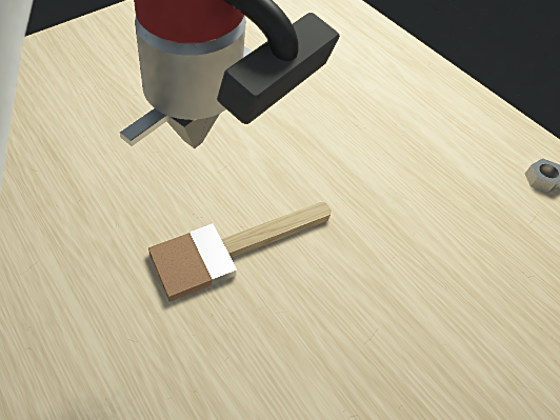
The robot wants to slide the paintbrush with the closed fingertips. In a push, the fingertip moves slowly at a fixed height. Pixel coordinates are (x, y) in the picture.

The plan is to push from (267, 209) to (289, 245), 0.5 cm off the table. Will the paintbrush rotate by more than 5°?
Yes.
